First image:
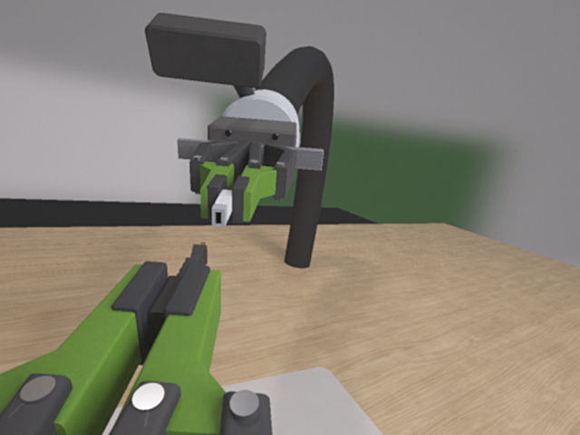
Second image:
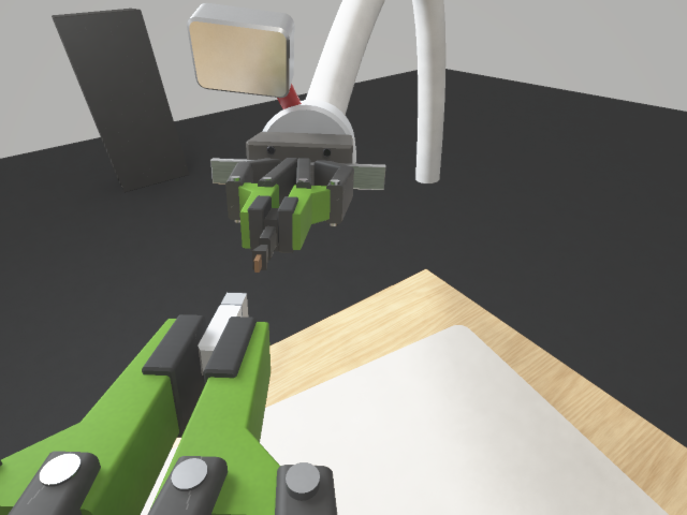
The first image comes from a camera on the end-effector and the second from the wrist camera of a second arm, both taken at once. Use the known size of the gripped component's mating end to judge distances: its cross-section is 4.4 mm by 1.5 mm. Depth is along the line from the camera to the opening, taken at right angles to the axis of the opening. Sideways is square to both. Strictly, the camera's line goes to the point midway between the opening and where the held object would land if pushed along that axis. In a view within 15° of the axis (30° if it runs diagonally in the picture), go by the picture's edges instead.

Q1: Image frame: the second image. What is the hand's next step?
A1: It's lined up and straight, so slide it straight in.

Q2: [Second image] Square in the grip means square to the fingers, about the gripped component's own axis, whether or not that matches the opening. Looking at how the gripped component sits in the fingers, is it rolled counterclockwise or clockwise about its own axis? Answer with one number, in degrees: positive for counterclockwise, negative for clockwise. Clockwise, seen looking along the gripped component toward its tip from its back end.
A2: 0.0
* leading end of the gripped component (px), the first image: (203, 247)
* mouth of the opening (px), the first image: (218, 217)
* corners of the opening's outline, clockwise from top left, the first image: (215, 212), (220, 212), (220, 223), (215, 223)
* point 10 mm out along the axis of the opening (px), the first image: (213, 228)
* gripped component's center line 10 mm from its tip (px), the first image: (196, 261)
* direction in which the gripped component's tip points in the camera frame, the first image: [0.02, -0.41, 0.91]
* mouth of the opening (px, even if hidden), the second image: (237, 306)
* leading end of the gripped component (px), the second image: (256, 266)
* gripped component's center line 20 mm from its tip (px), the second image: (267, 243)
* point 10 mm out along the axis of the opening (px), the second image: (246, 288)
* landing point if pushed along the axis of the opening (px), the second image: (238, 306)
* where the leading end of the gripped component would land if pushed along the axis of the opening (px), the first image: (218, 218)
